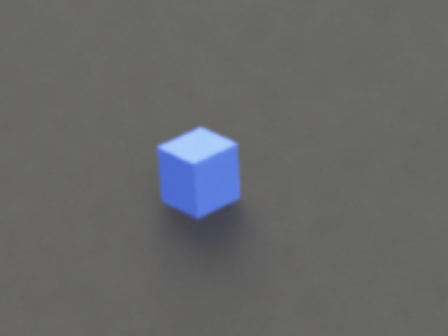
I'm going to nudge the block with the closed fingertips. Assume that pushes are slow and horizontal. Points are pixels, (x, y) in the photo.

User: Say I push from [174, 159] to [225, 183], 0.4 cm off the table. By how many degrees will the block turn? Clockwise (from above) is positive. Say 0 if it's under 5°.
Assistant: 56
